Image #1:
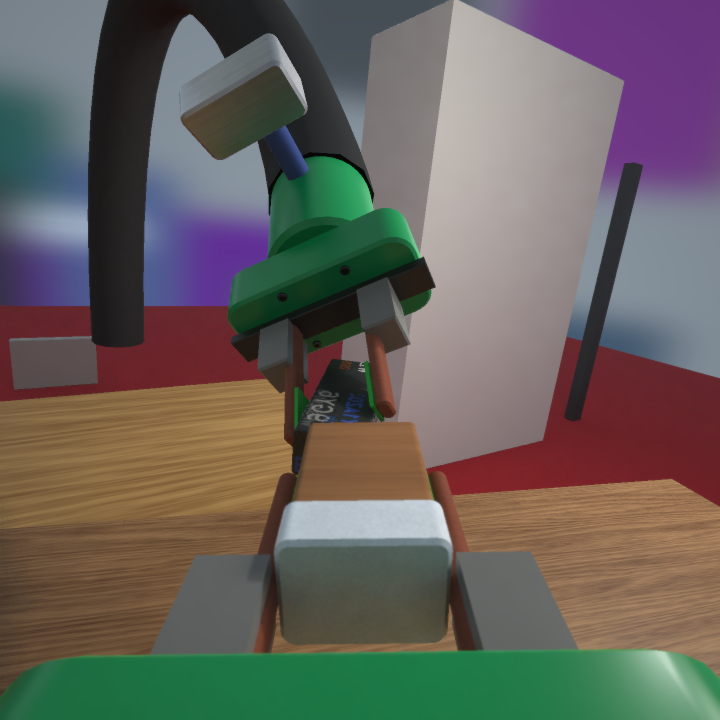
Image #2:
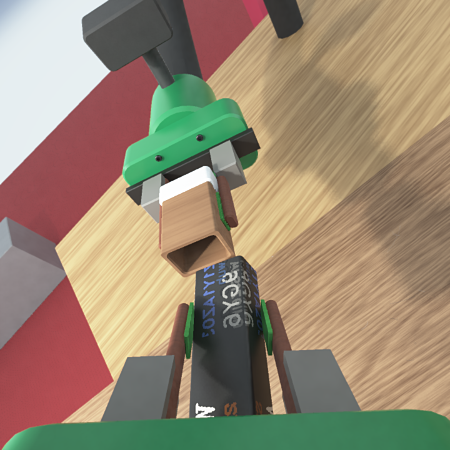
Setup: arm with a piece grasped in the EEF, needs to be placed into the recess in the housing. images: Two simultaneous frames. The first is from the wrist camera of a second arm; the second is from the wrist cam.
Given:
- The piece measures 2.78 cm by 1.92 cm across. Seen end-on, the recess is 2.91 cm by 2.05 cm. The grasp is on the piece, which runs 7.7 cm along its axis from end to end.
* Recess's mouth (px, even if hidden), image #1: (362, 457)
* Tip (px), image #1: (330, 457)
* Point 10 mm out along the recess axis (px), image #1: (362, 443)
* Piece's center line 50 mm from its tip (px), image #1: (348, 401)
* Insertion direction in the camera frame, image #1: [0.01, 0.33, -0.94]
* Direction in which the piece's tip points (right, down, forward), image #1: [-0.11, 0.34, -0.94]
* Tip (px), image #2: (226, 272)
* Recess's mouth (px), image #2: (199, 255)
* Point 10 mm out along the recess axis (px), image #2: (200, 270)
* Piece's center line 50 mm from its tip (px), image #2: (229, 371)
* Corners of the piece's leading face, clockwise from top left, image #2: (195, 271), (240, 254), (256, 272), (213, 287)
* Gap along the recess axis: 11.9 mm
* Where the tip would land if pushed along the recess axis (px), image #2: (223, 254)
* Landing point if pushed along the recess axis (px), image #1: (328, 475)
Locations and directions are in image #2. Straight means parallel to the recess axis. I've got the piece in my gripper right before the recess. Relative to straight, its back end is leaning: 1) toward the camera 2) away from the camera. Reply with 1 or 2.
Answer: 2
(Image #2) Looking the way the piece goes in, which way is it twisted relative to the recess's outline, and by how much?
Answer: Counterclockwise, 5.8°
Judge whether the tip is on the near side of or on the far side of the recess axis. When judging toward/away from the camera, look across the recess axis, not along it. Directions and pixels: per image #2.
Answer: Far side
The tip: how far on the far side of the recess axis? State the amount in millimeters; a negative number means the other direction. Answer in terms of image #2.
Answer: 2.1
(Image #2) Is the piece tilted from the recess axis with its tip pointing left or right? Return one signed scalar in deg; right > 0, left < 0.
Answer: 6.3
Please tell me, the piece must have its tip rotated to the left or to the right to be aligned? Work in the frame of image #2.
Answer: To the left.
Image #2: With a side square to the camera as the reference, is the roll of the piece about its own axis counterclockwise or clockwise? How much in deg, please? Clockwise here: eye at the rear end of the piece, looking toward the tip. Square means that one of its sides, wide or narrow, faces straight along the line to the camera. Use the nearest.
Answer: Counterclockwise, 28.7 degrees
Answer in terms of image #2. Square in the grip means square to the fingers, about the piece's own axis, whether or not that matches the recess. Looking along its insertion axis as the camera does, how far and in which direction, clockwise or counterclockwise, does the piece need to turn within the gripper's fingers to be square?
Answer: It needs to turn 28.8° clockwise in the fingers.
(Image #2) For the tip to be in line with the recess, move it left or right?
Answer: Left
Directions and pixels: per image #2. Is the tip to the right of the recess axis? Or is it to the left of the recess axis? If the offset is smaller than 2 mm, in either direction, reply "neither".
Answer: Right
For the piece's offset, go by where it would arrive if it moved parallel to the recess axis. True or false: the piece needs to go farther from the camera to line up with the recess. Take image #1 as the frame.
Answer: False
